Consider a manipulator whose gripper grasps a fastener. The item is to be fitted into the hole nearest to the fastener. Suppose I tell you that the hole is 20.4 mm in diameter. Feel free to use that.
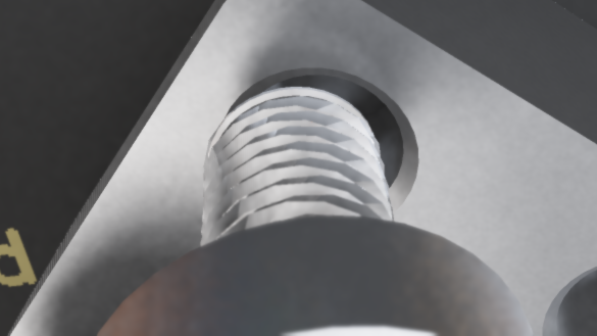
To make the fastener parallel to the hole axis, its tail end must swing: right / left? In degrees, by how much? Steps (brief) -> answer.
Tip at (293, 158)
20 mm back along its center line: (303, 264)
If it were straight, that would be at (261, 266)
The difference has a component of 39.9 px right
At about 10.22 px/mm, that's 39.9 / 10.22 = 3.9 mm
Its tail end leans asin(3.9 / 20) = 11° that way, so its tip points left
Final answer: Left, 11°
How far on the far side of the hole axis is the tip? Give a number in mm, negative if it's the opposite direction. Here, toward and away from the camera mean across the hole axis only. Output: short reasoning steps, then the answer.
Tip at (293, 158), hole at (318, 156)
Gap along the axis ≈ 5.9 mm
Pushed straight in, it lands at (301, 131)
Its miss has a component of 19.5 px closer to the camera
Scale that way ≈ 7.02 px/mm
Offset = 19.5 / 7.02 = 2.8 mm
Final answer: -2.8
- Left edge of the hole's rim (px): (236, 135)
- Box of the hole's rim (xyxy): [235, 82, 402, 224]
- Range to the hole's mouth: 13.3 cm
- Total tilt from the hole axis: 12°
